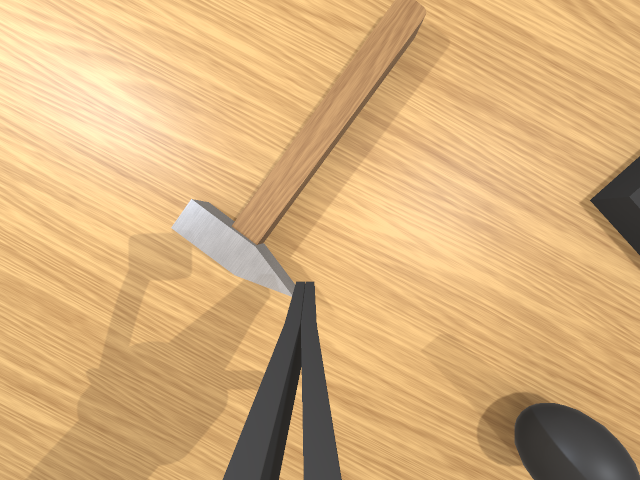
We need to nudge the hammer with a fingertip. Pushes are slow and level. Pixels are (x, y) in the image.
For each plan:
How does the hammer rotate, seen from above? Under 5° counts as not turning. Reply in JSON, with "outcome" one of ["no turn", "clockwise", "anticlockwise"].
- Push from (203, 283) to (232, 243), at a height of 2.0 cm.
{"outcome": "no turn"}
